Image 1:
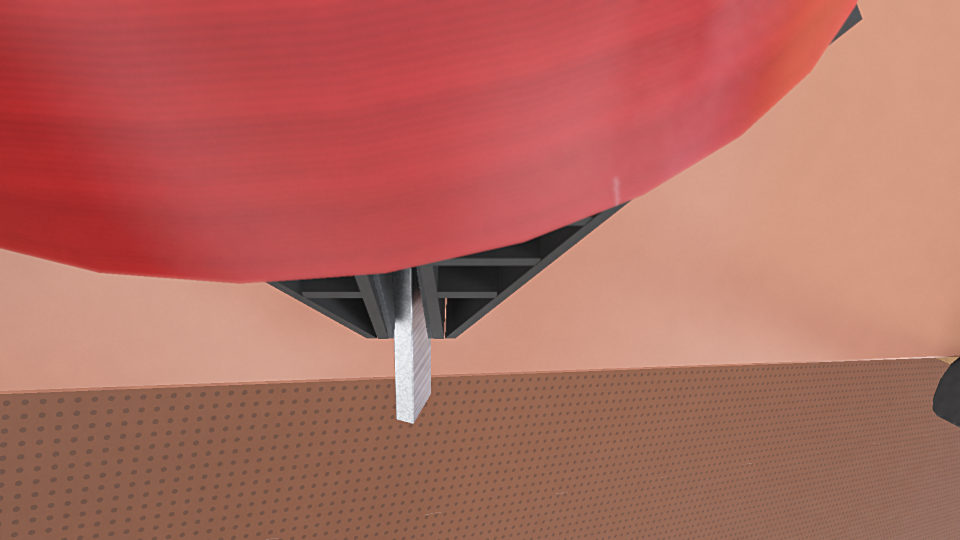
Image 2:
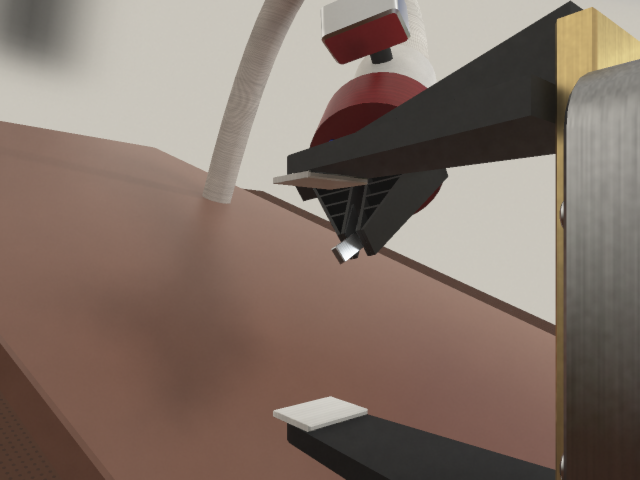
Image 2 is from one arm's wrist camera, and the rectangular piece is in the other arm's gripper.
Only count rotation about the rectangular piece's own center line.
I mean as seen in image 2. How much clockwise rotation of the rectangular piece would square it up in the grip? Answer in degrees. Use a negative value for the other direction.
18

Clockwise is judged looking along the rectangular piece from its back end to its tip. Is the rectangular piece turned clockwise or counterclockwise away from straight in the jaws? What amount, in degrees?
clockwise, 18°

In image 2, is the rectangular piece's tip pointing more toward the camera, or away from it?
toward

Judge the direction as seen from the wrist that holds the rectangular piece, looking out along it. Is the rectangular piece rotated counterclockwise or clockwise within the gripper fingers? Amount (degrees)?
clockwise, 18°

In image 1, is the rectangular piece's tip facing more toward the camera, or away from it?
away
